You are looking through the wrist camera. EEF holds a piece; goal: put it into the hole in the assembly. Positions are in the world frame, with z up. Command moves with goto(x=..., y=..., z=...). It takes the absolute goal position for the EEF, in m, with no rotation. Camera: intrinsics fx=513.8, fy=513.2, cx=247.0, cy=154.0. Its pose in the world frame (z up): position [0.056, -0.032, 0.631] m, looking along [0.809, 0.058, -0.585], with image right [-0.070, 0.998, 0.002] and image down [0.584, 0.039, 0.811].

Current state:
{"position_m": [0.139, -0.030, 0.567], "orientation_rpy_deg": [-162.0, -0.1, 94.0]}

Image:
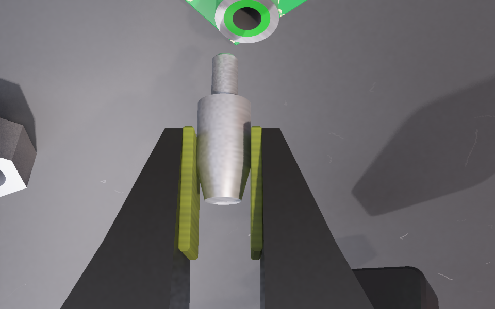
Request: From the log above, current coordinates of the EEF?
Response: [0.139, -0.030, 0.567]
